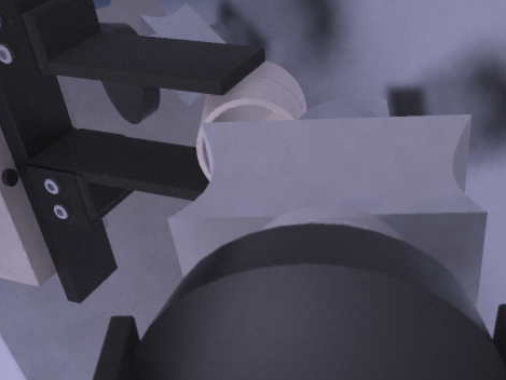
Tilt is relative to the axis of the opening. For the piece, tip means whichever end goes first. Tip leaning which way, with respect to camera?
Toward the camera.
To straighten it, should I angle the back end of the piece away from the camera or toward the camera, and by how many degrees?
Toward the camera, 4.2 degrees
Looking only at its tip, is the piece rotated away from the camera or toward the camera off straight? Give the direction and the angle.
Toward the camera, 4.2°
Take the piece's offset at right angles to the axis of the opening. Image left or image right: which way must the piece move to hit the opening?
Image left
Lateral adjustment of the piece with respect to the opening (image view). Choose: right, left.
Left
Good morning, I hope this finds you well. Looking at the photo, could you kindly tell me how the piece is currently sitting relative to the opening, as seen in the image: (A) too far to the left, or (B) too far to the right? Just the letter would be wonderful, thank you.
B
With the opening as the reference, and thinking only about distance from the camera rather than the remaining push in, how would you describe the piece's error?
Closer to the camera than the target
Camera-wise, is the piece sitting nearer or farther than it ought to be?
nearer
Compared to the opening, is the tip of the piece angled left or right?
Right.
